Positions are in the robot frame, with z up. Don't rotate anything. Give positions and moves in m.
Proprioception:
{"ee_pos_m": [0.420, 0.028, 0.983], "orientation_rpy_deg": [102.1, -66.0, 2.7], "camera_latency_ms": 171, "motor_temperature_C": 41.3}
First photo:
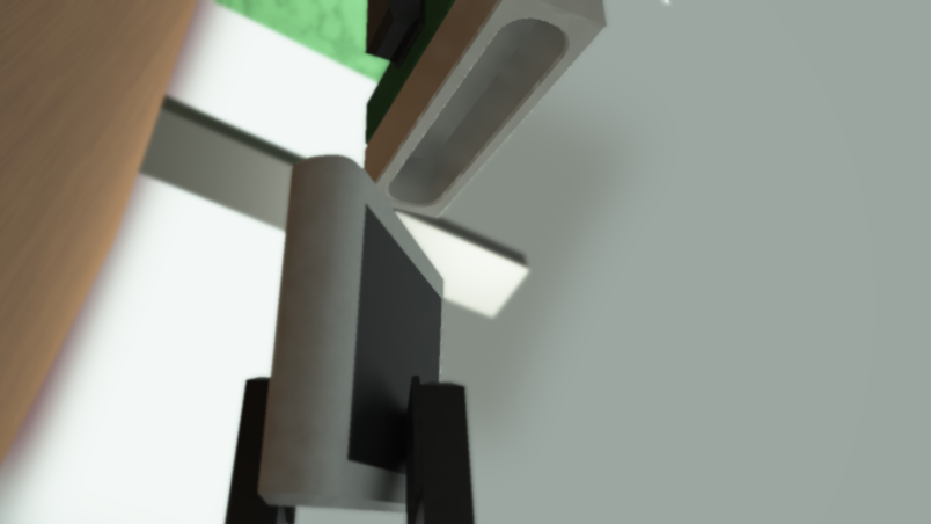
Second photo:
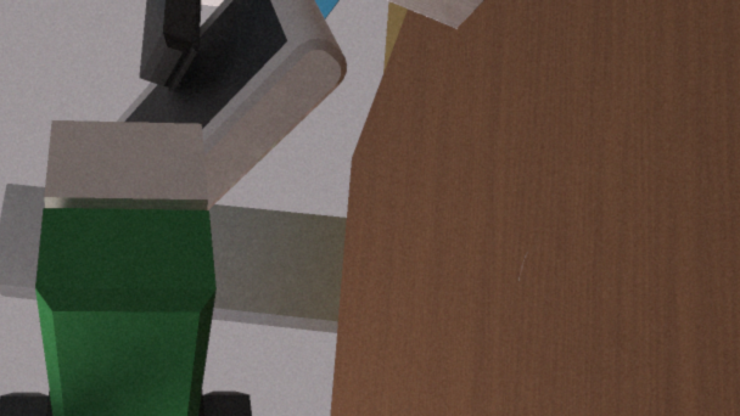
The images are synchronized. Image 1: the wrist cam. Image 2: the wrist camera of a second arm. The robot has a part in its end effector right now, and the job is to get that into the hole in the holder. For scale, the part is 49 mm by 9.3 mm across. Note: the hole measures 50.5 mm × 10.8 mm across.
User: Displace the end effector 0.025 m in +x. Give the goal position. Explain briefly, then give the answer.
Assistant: Now at [0.420, 0.028, 0.983]
Move by [0.025, 0.000, 0.000]
x: 0.420 + 0.025 = 0.445
y: 0.028 + 0.000 = 0.028
z: 0.983 + 0.000 = 0.983
Answer: [0.445, 0.028, 0.983]
